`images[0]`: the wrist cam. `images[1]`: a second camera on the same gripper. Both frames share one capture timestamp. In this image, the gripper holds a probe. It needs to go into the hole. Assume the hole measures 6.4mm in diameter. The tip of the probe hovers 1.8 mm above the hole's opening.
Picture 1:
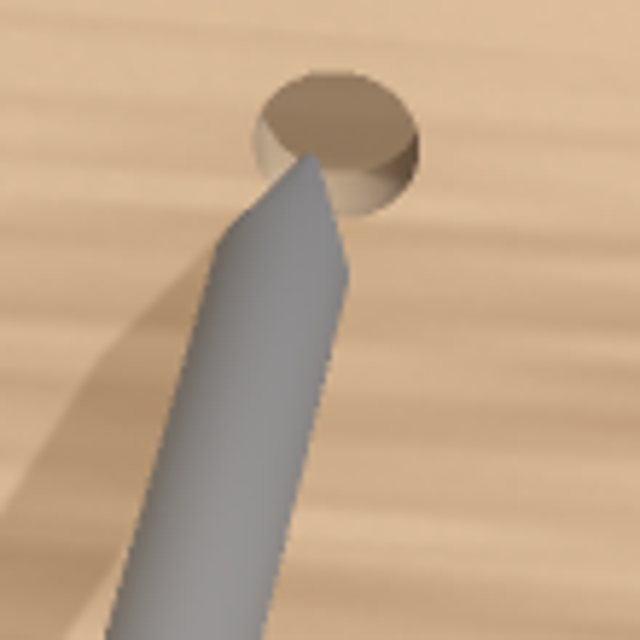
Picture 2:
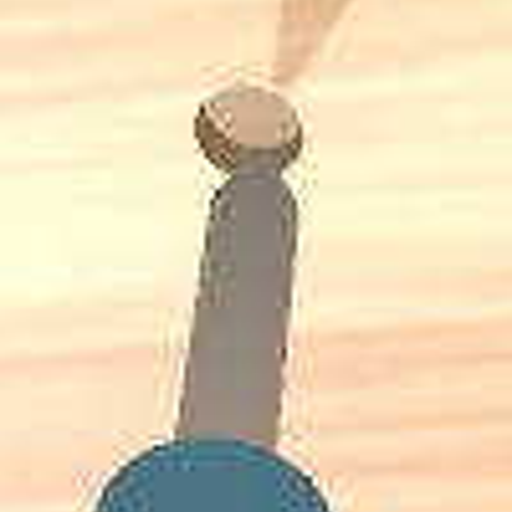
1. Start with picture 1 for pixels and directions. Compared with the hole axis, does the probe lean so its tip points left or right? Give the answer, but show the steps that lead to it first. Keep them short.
Tip at x=309, y=162
20 mm back along its center line: x=230, y=463
If it were straight, that would be at x=273, y=443
The difference has a component of 41.0 px left
At about 29.01 px/mm, that's 41.0 / 29.01 = 1.4 mm
Its back end leans asin(1.4 / 20) = 4° that way, so its tip points right
Final answer: right
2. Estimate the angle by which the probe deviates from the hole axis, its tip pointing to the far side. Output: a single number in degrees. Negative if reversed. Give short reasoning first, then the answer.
If it were straight, the probe would be seen about 29° from end-on
It's seen about 32° from end-on
Its back end leans 32 - 29 = 3° to the far side, so its tip points to the near side
Final answer: -3
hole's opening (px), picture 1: x=336, y=146
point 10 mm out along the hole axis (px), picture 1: x=321, y=278
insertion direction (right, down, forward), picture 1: [0.00, -0.62, 0.78]
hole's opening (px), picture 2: x=249, y=133
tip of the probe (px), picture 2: x=262, y=151
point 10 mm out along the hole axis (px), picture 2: x=226, y=224
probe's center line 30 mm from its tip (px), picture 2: x=227, y=429
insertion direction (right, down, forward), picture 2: [0.00, -0.62, 0.78]
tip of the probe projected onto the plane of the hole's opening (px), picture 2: x=265, y=135
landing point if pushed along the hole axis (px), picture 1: x=312, y=139
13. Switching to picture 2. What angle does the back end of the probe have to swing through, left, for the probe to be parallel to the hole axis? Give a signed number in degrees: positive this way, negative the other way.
3
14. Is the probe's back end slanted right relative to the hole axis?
yes
